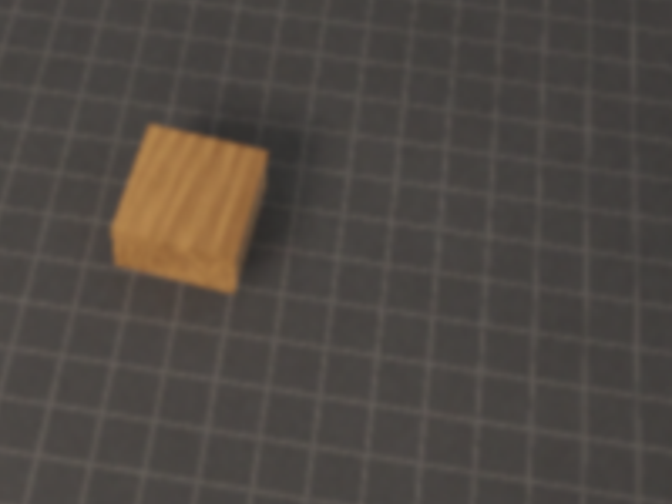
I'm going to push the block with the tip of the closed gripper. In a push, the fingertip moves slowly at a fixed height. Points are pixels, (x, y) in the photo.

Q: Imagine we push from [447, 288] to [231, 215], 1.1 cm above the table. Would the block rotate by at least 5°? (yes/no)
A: no

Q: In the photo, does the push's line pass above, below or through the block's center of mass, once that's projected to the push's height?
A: Through it

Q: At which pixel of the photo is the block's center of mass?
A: [191, 208]

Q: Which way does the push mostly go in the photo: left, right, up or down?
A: left
